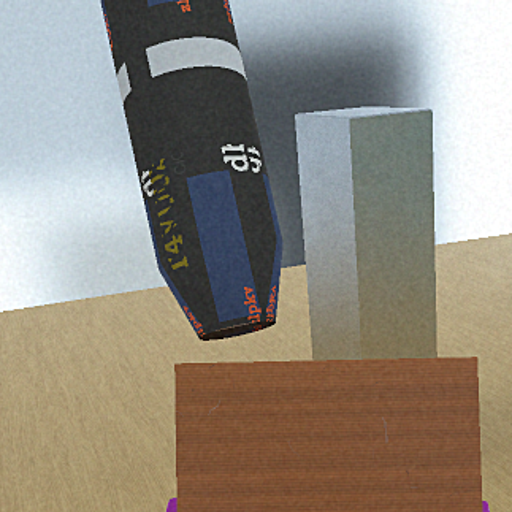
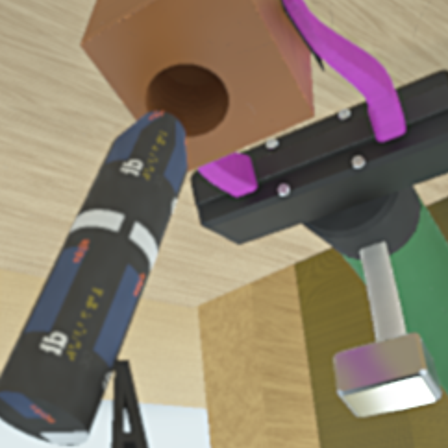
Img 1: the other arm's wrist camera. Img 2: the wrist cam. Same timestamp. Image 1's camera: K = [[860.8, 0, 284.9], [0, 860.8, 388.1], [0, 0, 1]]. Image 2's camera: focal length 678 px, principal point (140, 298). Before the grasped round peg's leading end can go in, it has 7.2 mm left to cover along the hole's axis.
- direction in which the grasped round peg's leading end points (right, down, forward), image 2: [0.29, -0.79, 0.55]
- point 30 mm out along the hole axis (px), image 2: (177, 168)
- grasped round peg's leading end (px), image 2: (161, 130)
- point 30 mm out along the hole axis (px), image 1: (281, 201)
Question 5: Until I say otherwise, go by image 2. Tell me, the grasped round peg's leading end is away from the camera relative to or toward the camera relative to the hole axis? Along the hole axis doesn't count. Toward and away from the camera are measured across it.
away
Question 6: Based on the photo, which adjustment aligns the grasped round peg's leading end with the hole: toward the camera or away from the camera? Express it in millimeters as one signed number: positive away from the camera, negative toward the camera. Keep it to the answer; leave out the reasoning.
-5.8
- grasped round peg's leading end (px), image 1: (237, 330)
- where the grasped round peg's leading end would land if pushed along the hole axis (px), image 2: (164, 116)
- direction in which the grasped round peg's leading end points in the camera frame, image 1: [0.22, 0.97, -0.06]
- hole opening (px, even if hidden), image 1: (285, 371)
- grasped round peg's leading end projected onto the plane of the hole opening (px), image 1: (238, 371)
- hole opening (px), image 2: (187, 102)
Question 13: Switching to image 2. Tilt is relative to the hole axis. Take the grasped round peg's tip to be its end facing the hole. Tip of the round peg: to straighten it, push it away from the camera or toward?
Away
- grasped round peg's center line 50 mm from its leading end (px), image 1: (177, 58)
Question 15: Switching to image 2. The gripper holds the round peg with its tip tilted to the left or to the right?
The tip is tilted to the right.
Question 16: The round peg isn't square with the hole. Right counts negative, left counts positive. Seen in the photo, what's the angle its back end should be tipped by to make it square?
-9°
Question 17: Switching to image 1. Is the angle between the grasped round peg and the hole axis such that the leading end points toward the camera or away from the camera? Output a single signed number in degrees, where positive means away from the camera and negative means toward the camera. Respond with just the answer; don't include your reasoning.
-1
